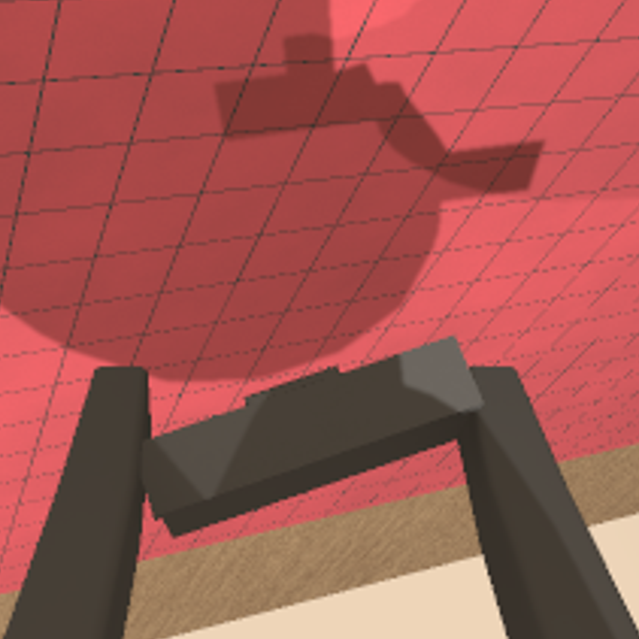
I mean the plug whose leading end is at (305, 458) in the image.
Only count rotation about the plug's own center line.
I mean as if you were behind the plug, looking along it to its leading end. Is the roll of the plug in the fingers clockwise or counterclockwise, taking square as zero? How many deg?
Counterclockwise, 18.9 degrees
